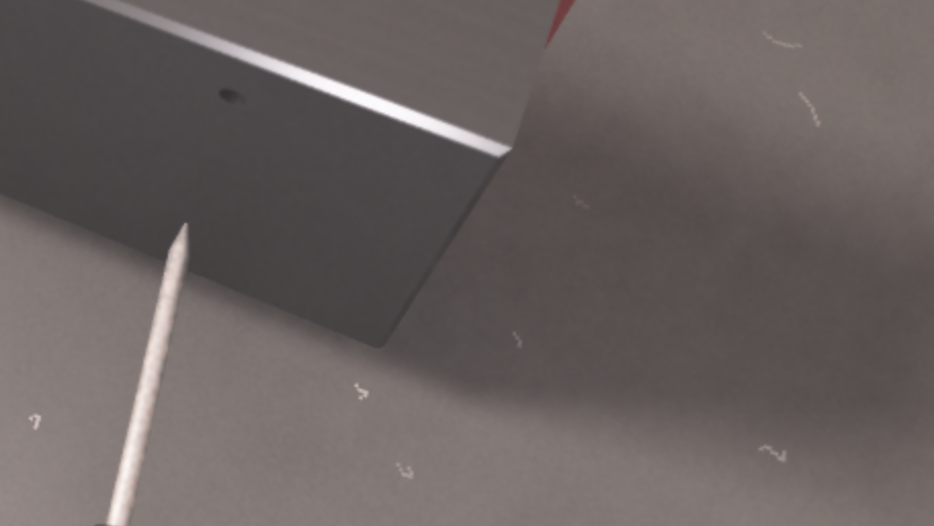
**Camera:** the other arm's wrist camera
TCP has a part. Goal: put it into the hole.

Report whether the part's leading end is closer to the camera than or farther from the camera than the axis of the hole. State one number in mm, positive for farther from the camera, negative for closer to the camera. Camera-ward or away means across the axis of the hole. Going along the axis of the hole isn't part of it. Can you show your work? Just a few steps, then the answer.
Leading end at [186, 223], hole at [232, 97]
Gap along the axis ≈ 11.5 mm
Pushed straight in, it lands at [228, 123]
Its miss has a component of 25.5 px farther from the camera
Scale that way ≈ 4.57 px/mm
Offset = 25.5 / 4.57 = 5.6 mm
=> 5.6

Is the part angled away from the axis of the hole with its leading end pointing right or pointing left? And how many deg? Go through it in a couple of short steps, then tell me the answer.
Leading end at [186, 223]
20 mm back along its center line: [140, 425]
If it were straight, that would be at [107, 415]
The difference has a component of 34.8 px right
At about 11.38 px/mm, that's 34.8 / 11.38 = 3.1 mm
Its back end leans asin(3.1 / 20) = 9° that way, so its leading end points left
=> 9° left

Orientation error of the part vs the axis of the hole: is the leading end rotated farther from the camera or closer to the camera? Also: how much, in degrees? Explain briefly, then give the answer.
If it were straight, the part would be seen about 68° from end-on
It's seen about 67° from end-on
Its back end leans 68 - 67 = 1° closer to the camera, so its leading end points farther from the camera
=> 1° farther

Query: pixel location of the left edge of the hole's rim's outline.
[218, 91]
